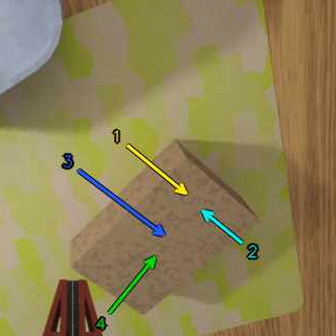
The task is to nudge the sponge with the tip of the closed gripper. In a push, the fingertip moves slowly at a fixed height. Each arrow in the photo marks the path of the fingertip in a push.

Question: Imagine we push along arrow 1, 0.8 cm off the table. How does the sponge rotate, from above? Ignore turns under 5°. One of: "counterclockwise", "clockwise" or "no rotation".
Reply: clockwise
